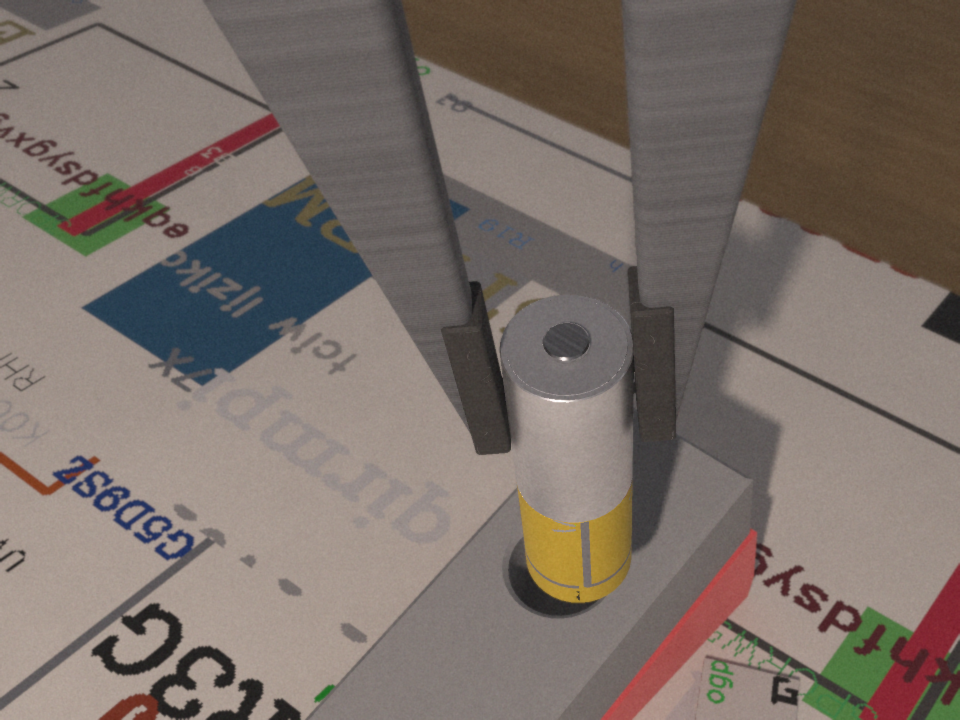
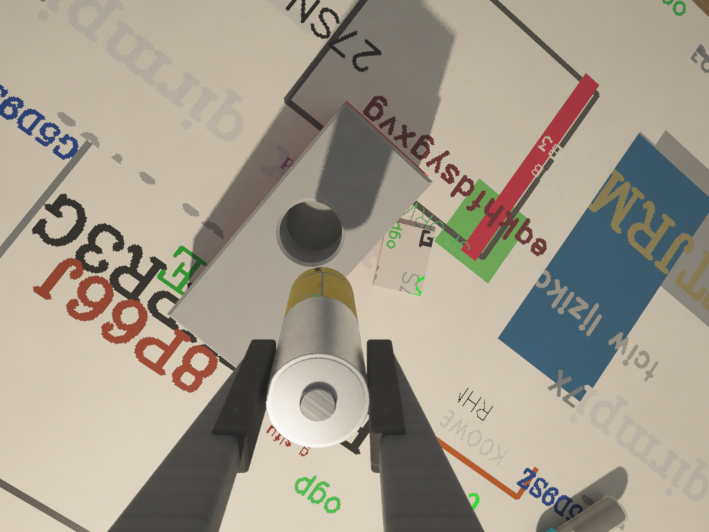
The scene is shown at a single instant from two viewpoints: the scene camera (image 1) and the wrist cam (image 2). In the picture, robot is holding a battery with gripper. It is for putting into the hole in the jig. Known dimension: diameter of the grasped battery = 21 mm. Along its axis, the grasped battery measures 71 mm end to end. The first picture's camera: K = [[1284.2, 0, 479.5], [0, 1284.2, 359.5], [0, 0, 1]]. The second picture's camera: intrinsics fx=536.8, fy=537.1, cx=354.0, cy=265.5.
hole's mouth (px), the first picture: [559, 564]
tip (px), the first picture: [578, 555]
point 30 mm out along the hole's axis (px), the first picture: [547, 499]
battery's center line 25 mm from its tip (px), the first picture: [574, 491]
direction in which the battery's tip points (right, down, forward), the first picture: [0.09, 0.59, 0.80]
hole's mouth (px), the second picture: [310, 233]
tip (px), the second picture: [321, 297]
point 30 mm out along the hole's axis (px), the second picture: [303, 250]
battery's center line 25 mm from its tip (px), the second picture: [320, 324]
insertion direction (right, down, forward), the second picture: [0.00, -0.24, 0.97]
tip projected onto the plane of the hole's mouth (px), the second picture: [326, 271]
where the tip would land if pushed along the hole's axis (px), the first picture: [589, 625]

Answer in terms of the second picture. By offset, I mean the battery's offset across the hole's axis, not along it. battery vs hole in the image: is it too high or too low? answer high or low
low

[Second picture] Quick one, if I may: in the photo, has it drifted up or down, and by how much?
Down, 15 mm

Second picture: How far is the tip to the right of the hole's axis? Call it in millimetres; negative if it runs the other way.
6

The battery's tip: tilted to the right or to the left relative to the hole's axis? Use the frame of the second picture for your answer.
left

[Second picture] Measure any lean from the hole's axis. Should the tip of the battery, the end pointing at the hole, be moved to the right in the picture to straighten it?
Yes

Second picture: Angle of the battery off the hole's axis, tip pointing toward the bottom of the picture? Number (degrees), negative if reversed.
0
